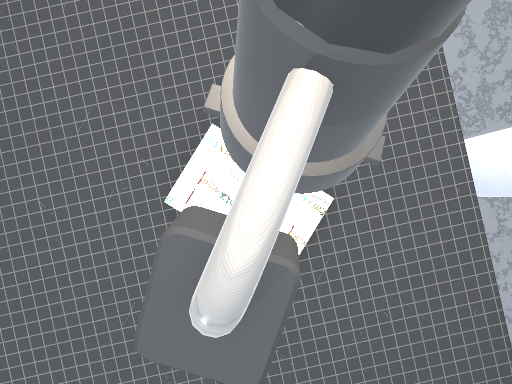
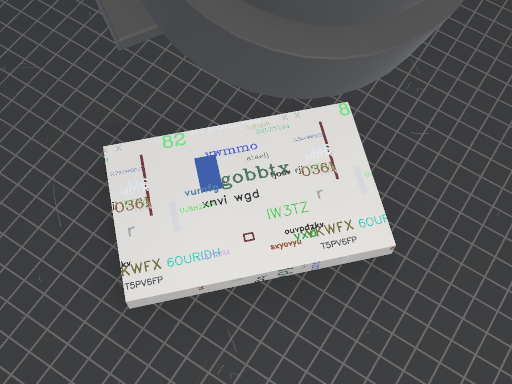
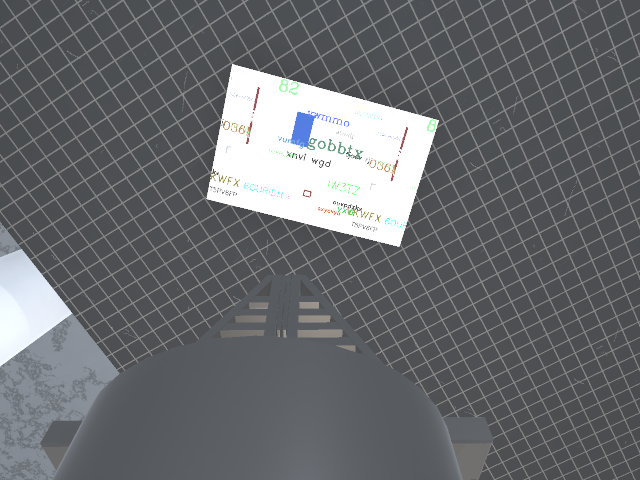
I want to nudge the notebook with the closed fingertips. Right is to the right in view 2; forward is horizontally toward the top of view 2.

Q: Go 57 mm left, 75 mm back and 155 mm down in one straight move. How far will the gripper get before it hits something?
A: All the way
